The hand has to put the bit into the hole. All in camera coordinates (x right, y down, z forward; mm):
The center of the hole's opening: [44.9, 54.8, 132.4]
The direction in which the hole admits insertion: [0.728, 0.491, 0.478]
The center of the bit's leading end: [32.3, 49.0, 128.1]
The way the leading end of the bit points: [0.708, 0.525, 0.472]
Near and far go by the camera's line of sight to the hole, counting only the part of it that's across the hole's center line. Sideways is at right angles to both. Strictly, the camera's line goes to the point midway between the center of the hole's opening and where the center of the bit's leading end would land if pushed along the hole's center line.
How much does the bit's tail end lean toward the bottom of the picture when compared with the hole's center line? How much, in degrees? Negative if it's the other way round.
-2.3
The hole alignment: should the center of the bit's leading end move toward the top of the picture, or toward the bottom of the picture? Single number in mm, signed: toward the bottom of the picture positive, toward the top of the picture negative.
-1.6
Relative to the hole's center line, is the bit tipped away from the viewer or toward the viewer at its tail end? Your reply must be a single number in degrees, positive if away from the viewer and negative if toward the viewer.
-0.2
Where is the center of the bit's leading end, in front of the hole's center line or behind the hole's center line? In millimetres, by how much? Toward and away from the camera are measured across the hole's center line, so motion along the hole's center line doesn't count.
Behind, 3.3 mm
